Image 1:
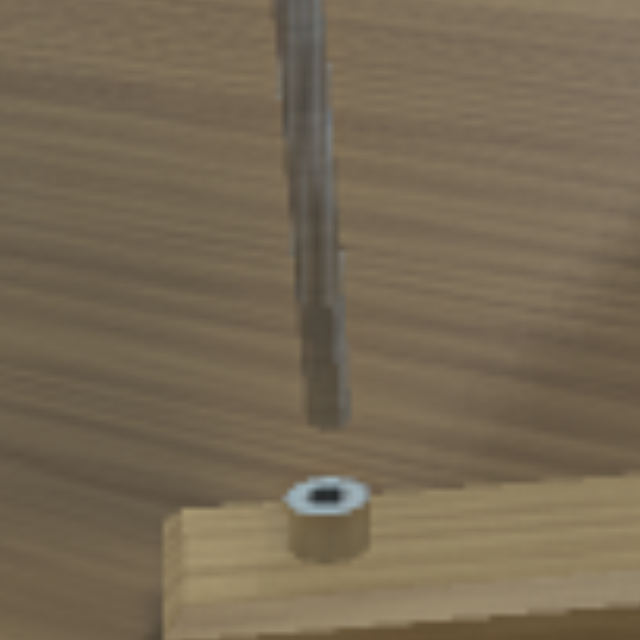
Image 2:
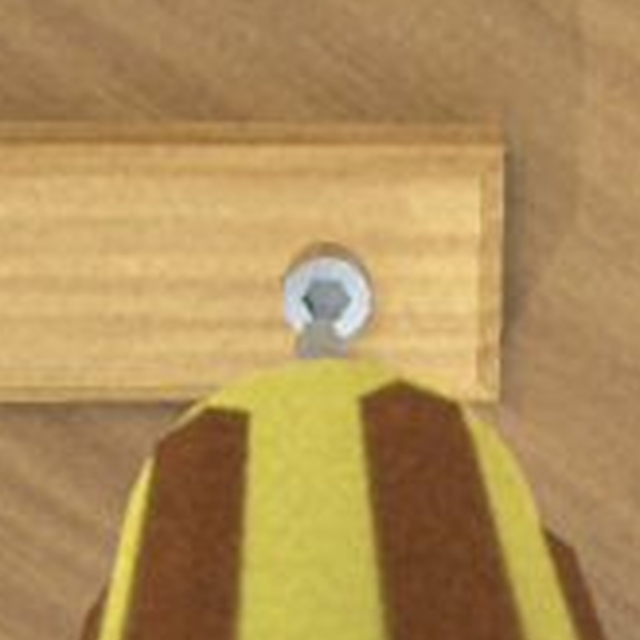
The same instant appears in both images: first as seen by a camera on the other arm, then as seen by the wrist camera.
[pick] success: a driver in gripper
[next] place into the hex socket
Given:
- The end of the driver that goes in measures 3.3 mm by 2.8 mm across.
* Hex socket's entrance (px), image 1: (327, 496)
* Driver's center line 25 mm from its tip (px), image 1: (305, 94)
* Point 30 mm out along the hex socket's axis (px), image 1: (301, 94)
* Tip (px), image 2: (319, 339)
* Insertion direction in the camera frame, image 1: [0.05, 0.88, 0.47]
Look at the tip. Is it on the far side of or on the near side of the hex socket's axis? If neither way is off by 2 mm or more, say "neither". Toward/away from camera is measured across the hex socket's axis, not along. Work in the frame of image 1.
neither
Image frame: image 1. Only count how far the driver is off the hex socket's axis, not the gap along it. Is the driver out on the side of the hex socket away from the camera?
Yes
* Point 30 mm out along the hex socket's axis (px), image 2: (327, 449)
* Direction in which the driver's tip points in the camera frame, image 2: [-0.02, -0.28, 0.96]
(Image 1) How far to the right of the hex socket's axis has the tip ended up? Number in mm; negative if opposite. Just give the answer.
0
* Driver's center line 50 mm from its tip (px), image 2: (332, 573)
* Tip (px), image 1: (329, 422)
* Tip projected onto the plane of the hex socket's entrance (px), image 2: (319, 316)
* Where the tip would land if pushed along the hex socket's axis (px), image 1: (333, 488)
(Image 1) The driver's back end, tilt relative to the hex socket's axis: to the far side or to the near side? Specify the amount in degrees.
Near side, 5°
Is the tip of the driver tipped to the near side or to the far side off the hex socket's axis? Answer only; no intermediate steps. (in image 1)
Far side
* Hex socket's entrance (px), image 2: (326, 299)
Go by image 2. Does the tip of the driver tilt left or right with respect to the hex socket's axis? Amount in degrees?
Left, 1°
